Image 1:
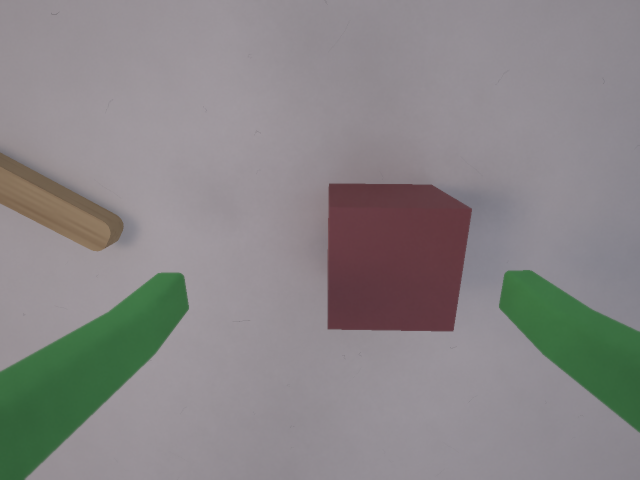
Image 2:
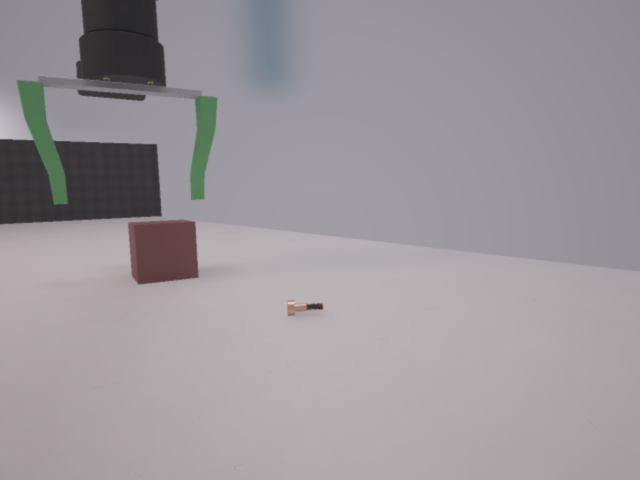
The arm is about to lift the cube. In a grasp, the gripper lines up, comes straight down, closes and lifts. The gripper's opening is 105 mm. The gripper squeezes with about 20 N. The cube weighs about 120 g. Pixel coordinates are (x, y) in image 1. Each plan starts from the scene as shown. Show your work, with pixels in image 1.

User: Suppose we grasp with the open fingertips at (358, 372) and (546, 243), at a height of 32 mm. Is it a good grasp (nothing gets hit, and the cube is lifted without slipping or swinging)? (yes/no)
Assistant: Way in: clear.
The fingers overlap it by 20 mm from their tips.
They meet a corner or a slope.
That's too steep for friction to hold.
Answer: no

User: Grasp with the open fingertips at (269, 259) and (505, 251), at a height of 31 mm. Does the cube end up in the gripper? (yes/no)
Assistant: Way in: clear.
The fingers overlap it by 21 mm from their tips.
Width at the pads: 51 mm
Once gripped, the pads press on it head-on.
Weight: about 120 g
Center of mass: (384, 249), 1 mm horizontally from the middle of where it's gripped
The pads can hold that.
Answer: yes
